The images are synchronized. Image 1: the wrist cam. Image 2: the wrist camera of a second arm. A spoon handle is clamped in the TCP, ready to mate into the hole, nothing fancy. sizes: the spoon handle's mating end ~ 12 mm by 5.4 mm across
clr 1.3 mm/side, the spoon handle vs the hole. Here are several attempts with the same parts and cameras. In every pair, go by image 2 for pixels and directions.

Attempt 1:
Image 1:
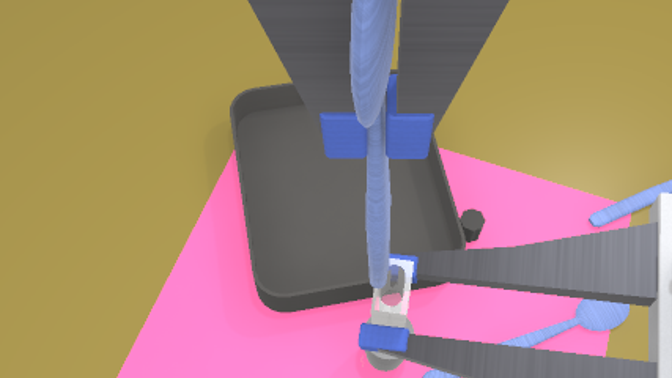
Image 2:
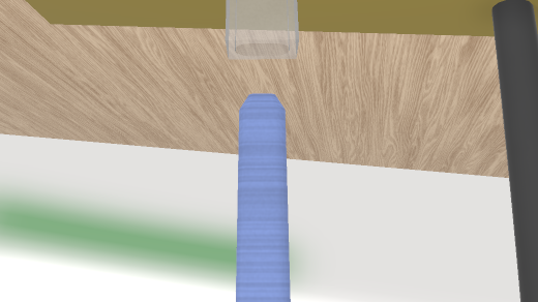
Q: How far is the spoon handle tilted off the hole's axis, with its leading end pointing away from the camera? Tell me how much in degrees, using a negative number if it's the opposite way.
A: -1

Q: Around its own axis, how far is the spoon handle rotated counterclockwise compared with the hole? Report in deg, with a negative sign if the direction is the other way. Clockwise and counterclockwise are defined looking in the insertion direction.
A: -1

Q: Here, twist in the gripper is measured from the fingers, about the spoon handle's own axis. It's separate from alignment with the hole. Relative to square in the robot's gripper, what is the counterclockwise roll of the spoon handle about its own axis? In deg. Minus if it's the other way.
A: -8

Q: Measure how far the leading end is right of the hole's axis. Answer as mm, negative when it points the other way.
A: -0.2

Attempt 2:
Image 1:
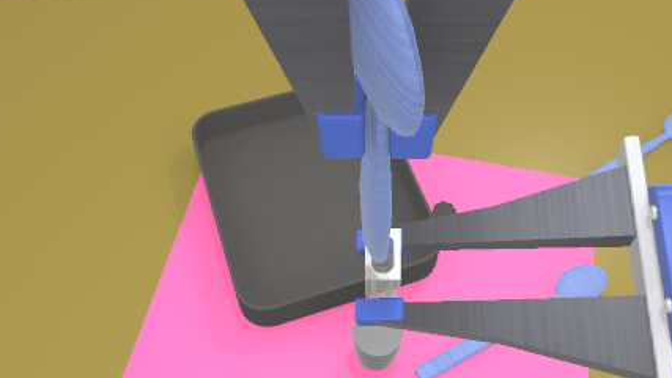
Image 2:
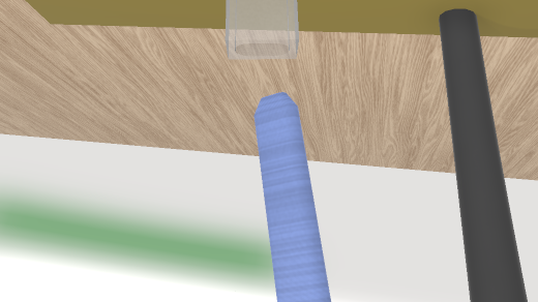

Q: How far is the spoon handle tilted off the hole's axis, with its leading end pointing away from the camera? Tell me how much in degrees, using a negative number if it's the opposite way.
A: 0

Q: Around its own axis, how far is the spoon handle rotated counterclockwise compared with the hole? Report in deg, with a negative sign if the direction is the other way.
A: 27

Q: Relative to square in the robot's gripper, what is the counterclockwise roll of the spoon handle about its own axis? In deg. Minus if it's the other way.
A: 27

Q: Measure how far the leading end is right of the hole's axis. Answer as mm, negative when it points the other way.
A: 2.8
